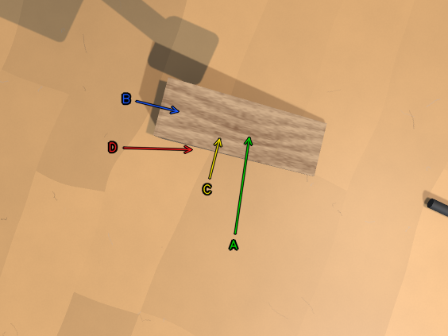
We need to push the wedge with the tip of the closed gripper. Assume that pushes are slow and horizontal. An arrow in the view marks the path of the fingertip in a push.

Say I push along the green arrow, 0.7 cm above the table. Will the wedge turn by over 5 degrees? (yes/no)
yes

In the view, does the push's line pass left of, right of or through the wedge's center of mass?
Right of it

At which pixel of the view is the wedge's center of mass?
(223, 124)
